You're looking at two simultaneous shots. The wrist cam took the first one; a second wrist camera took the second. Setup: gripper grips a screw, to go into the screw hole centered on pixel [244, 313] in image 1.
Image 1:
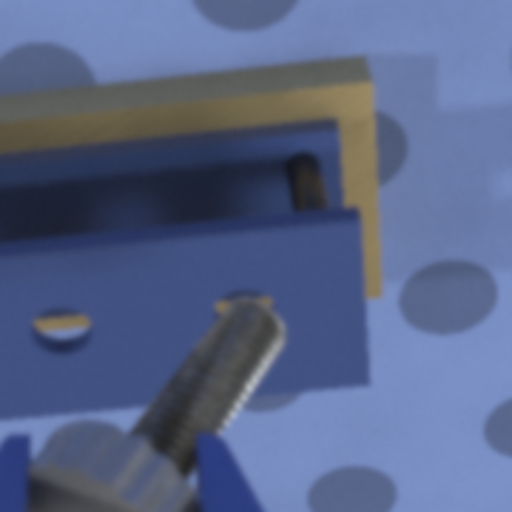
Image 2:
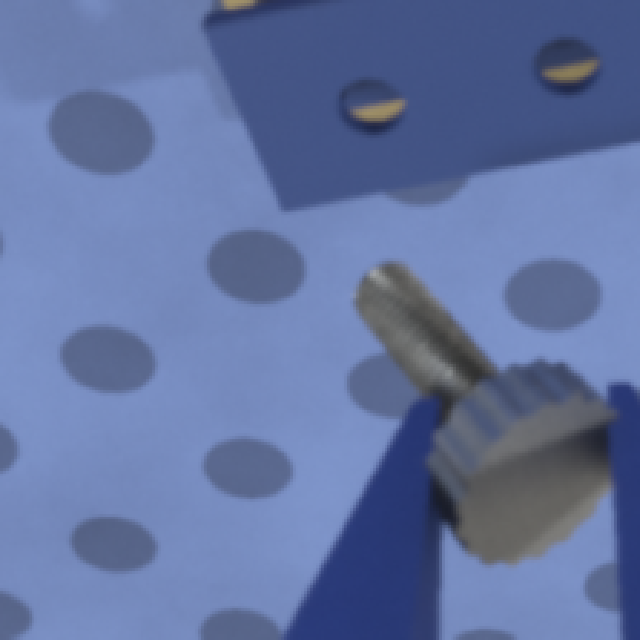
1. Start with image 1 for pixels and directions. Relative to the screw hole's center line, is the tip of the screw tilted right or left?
Right
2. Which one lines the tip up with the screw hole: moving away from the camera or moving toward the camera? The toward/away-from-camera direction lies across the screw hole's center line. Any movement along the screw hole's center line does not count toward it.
Away
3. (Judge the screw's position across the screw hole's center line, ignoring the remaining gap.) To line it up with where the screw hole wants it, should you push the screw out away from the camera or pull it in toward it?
Push out
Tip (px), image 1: (256, 323)
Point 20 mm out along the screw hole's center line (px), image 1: (258, 431)
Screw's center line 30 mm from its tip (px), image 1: (118, 508)
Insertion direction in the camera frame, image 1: [0.00, -0.50, 0.87]
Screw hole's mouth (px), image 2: (370, 107)
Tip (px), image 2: (382, 289)
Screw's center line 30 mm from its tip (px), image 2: (519, 453)
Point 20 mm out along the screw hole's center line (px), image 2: (353, 218)
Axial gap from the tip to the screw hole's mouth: 16.6 mm
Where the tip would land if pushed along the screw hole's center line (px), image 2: (394, 195)
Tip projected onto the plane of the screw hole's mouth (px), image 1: (244, 230)
